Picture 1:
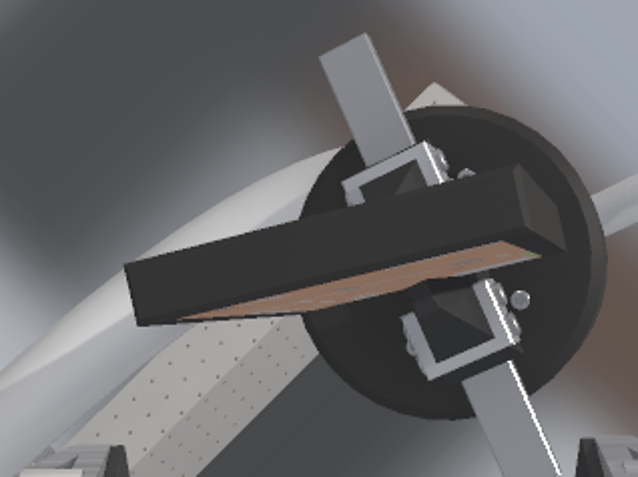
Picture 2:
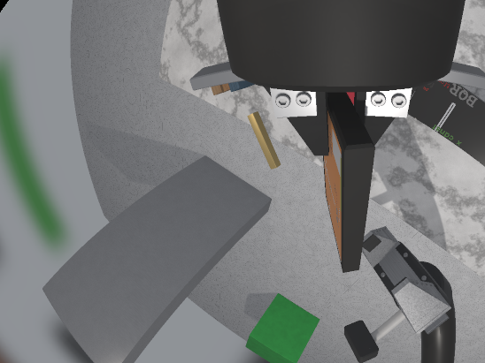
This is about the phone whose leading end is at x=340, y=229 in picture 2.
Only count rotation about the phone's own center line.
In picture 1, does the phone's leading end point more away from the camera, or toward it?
toward
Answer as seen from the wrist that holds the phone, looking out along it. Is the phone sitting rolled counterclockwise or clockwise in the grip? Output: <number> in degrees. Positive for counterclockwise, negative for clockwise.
11
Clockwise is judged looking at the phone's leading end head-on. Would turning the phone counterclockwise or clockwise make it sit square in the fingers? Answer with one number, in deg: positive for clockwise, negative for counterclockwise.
-11
